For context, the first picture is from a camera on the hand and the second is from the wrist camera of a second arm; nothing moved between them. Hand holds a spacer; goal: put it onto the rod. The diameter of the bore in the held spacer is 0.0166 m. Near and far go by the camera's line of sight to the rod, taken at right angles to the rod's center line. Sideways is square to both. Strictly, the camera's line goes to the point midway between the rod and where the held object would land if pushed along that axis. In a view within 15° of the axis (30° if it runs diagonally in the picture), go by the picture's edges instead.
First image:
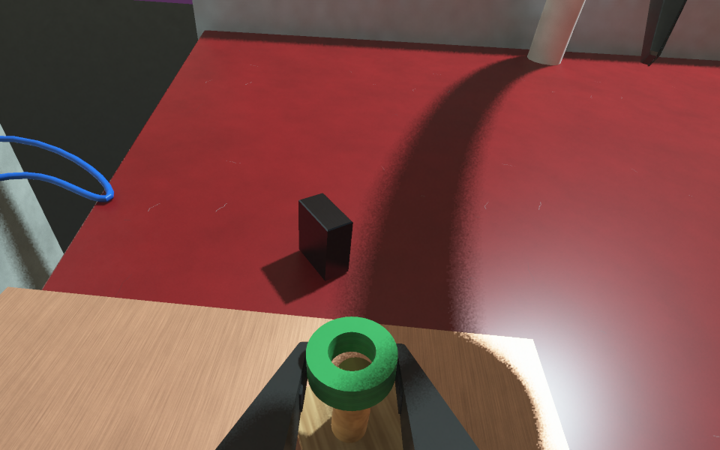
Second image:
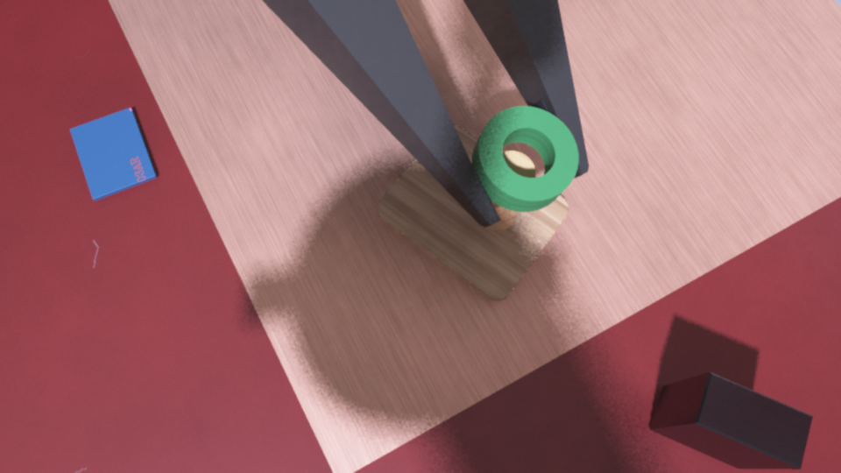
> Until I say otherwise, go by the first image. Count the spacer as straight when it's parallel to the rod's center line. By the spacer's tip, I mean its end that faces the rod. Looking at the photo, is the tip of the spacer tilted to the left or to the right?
To the right.

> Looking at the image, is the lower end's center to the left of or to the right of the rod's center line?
Left

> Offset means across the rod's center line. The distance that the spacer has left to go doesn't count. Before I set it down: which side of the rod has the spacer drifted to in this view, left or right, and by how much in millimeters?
Left, 2.0 millimeters

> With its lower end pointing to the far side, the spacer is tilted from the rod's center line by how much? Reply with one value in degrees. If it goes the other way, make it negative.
-4
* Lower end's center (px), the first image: (351, 370)
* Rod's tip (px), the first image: (356, 375)
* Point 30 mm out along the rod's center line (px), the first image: (364, 322)
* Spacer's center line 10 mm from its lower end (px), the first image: (351, 352)
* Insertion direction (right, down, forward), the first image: [-0.09, 0.78, 0.62]
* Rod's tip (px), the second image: (512, 171)
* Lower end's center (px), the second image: (519, 166)
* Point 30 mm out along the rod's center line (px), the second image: (530, 127)
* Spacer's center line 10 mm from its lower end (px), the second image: (528, 153)
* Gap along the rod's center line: 2.4 mm
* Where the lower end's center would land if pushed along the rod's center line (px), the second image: (518, 169)
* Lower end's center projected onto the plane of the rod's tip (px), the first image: (351, 374)

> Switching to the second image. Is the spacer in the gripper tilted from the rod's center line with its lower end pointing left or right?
Left

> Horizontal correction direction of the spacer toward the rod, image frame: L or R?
L

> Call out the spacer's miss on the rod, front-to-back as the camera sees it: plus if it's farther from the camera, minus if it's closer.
+1.5 mm

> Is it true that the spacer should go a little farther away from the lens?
No
